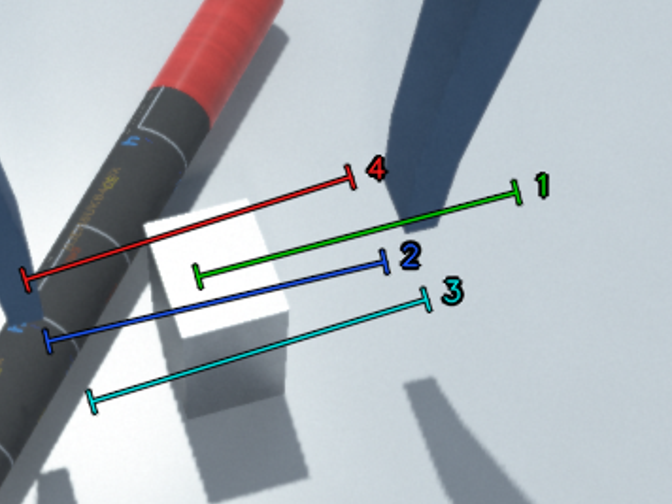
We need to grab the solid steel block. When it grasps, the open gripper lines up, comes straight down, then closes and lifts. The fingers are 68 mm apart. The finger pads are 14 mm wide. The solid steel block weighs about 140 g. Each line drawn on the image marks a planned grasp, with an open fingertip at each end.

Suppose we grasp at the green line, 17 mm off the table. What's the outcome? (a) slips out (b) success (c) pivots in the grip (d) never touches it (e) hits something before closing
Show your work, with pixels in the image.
Open fingertips: (198, 276) and (516, 192)
Way in: a finger hits the solid steel block at (204, 263).
Answer: e
